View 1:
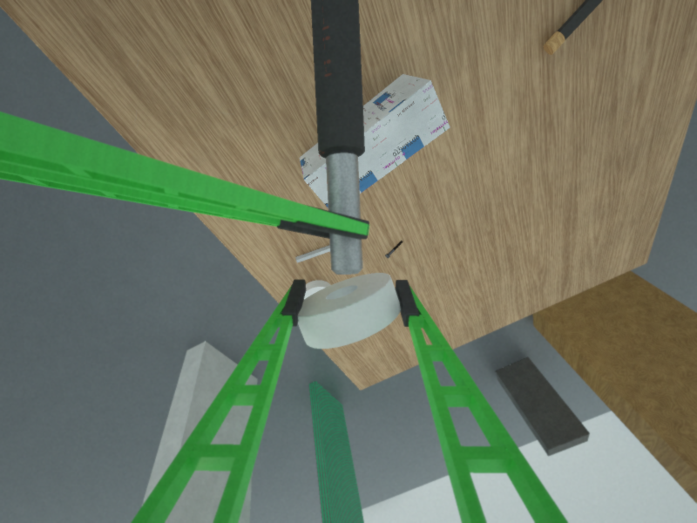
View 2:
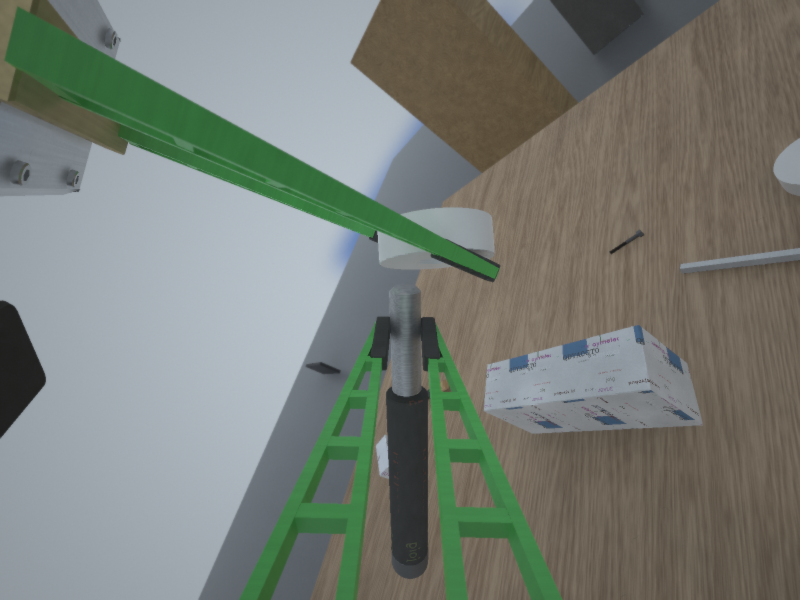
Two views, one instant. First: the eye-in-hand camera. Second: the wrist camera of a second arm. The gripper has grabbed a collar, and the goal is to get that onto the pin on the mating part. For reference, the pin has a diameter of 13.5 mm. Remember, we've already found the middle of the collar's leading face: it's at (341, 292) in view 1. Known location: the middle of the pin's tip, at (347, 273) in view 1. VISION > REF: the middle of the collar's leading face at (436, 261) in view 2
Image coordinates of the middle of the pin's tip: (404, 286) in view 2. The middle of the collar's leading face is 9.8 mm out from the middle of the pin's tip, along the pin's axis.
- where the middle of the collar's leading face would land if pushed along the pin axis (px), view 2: (436, 283)
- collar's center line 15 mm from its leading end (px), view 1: (352, 320)
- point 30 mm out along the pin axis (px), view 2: (403, 212)
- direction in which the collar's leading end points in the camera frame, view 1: [-0.34, -0.93, -0.15]
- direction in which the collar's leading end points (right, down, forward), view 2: [0.06, 1.00, -0.05]

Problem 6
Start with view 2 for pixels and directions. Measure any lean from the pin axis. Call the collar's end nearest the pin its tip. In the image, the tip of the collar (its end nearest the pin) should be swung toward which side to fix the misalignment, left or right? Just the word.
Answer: left

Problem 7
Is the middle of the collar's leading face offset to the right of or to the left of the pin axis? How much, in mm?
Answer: right, 13 mm

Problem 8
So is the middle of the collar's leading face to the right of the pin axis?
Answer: yes
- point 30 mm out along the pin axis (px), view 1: (350, 343)
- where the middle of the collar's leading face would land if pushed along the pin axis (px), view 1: (340, 271)

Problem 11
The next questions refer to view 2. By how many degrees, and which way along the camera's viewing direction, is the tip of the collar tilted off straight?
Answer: 18° toward the camera

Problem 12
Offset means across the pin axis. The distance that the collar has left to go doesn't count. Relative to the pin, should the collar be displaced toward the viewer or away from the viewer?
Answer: Toward the viewer

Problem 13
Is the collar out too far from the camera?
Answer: Yes
